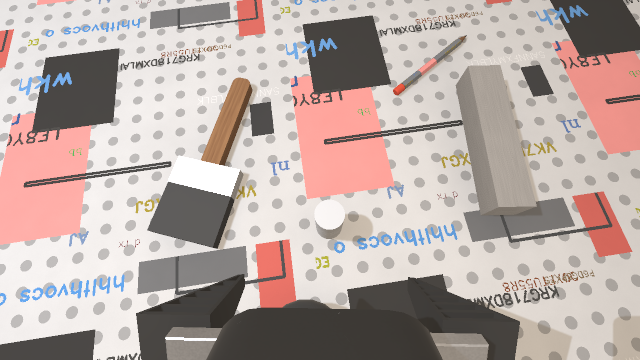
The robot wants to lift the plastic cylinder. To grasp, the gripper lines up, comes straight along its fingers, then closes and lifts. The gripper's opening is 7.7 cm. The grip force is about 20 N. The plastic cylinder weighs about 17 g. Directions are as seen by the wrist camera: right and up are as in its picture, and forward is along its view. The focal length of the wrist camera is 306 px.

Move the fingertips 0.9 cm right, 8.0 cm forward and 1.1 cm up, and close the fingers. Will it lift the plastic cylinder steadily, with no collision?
No
